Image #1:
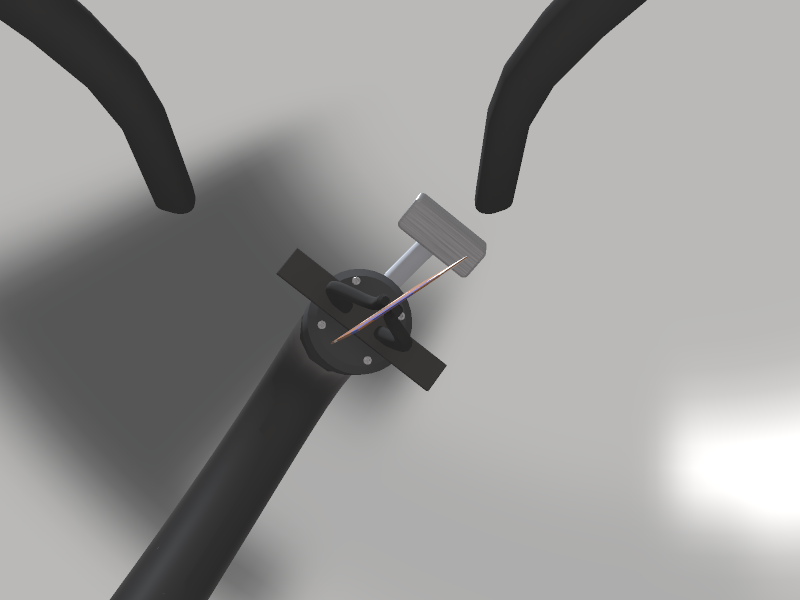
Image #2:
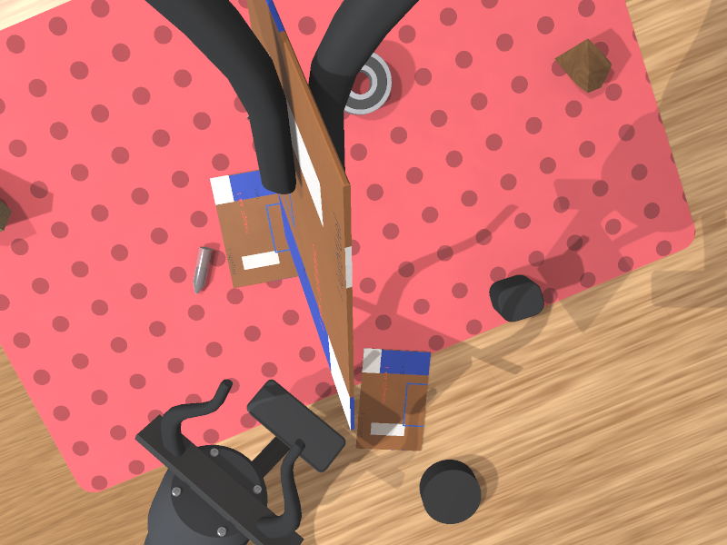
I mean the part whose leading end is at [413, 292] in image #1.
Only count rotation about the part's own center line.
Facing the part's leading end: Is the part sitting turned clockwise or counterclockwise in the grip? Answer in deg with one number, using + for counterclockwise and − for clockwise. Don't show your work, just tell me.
-18.6

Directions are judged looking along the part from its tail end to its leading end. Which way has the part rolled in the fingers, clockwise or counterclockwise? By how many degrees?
18.6° counterclockwise

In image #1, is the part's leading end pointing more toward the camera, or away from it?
toward

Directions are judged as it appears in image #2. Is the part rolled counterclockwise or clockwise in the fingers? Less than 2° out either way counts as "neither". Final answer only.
counterclockwise
